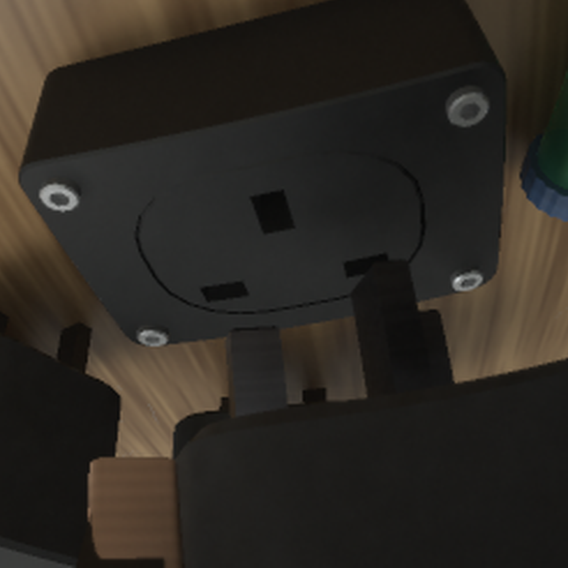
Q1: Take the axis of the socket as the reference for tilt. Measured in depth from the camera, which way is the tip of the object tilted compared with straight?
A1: Toward the camera
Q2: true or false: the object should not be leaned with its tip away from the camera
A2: false
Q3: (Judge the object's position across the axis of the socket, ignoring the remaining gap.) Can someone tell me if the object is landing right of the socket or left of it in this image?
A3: It's landing right of it.
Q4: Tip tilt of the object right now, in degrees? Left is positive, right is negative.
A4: +2°
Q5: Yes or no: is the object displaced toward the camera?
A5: Yes
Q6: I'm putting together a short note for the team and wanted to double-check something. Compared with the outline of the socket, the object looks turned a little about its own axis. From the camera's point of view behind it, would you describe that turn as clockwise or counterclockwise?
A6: Clockwise
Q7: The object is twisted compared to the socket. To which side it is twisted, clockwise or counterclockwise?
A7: Clockwise
